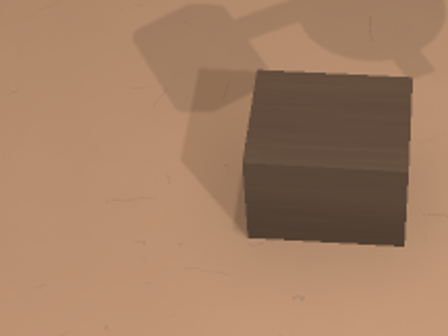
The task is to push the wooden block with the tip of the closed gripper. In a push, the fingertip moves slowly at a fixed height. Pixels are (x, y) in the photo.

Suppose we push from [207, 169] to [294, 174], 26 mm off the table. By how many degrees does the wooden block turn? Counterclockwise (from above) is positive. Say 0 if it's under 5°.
20
